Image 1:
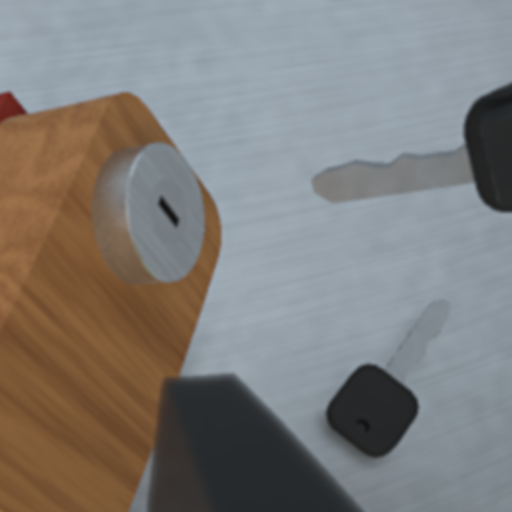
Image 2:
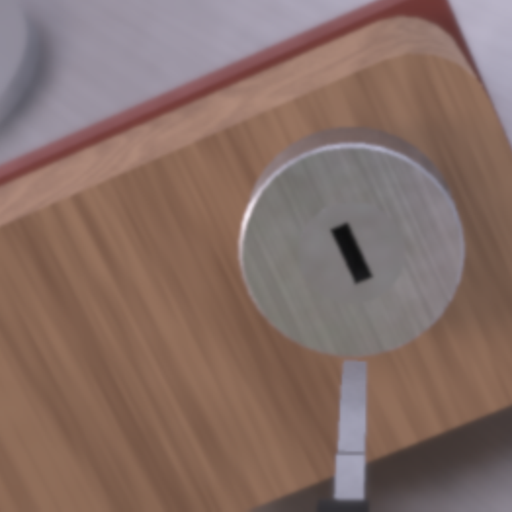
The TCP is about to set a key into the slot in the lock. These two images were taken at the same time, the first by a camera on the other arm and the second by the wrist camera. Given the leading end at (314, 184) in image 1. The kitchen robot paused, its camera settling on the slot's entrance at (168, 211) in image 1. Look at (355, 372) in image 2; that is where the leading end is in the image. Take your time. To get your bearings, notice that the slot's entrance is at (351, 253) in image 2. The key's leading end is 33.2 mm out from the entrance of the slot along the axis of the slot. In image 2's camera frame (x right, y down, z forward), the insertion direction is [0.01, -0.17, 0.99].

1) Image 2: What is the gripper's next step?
Twist the key 24° counterclockwise, as seen from its back end. Shift the key 1 mm away from the camera. Then guide it straight in.
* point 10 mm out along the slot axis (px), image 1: (210, 206)
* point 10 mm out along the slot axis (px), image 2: (351, 284)
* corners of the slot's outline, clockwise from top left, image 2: (329, 229), (347, 221), (373, 277), (355, 284)
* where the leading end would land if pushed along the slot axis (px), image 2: (353, 245)
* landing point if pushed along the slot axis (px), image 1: (167, 206)
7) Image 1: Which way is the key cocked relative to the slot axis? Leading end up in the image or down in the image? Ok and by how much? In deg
up, 1°
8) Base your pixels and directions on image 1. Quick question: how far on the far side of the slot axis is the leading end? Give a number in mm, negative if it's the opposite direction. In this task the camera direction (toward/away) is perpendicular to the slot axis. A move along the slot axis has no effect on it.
0
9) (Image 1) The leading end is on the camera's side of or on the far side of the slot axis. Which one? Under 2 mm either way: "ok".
ok
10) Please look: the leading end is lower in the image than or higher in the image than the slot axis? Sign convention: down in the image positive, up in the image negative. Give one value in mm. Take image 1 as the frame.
-1
